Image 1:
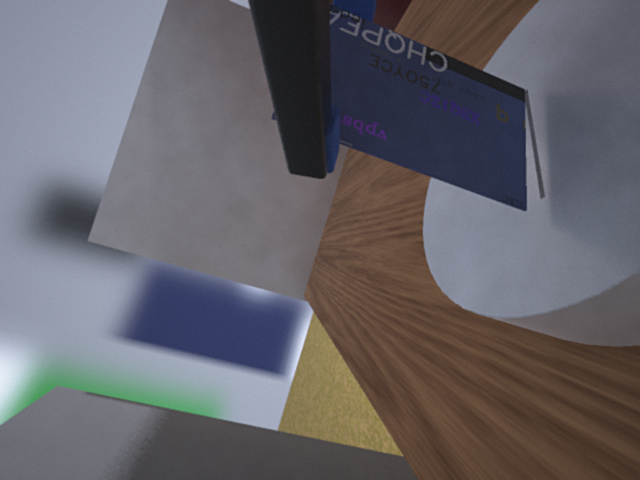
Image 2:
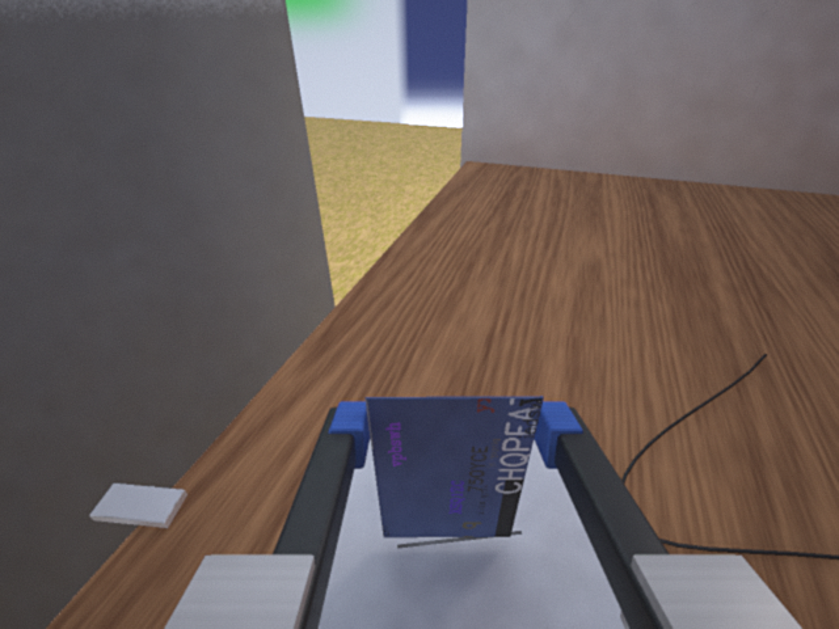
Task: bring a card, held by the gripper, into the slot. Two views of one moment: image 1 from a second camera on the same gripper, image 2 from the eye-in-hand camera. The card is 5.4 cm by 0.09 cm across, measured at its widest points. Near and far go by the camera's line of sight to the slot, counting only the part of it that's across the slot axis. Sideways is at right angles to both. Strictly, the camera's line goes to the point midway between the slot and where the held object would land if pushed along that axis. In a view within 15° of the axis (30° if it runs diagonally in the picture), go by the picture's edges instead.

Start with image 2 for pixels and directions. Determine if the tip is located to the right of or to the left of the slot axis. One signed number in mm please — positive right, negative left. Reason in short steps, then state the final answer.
Tip at [446, 536], slot at [460, 539]
Gap along the axis ≈ 4.6 mm
Pushed straight in, it lands at [446, 541]
Its miss has a component of 13.4 px left
Scale that way ≈ 2.33 px/mm
Offset = 13.4 / 2.33 = 5.8 mm
So: -5.8
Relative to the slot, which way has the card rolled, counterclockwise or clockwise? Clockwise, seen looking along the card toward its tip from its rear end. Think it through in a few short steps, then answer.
Across its tip, its midline runs from [386, 536] to [507, 536]
Matched to the slot, that would run from [386, 543] to [505, 529]
So it's rolled about 6° clockwise
So: Clockwise
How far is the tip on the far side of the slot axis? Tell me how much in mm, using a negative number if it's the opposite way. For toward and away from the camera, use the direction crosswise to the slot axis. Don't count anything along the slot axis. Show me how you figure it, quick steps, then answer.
Image 2: tip at [446, 536], slot at [460, 539]
Image 1: tip at [525, 145], slot at [533, 138]
Let g be the gap along the axis, d the offset away from image 2's camera, and s the offset to the right in image 2
s ≈ -5.8 mm
In image 2 it looks 0.2 mm out along the axis: 0.44 g + 0.9 d + 0.03 s = 0.2
In image 1 it looks 0.9 mm out along the axis: 0.83 g + 0.4 d + 0.38 s = 0.9
Solving: g = 4.6 mm, d = -1.8 mm
So: -1.8
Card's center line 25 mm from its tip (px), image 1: [464, 120]
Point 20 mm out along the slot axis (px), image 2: [462, 515]
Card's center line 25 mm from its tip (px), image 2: [448, 505]
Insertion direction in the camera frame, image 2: [0.01, 0.80, 0.60]
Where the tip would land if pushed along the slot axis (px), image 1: [536, 149]
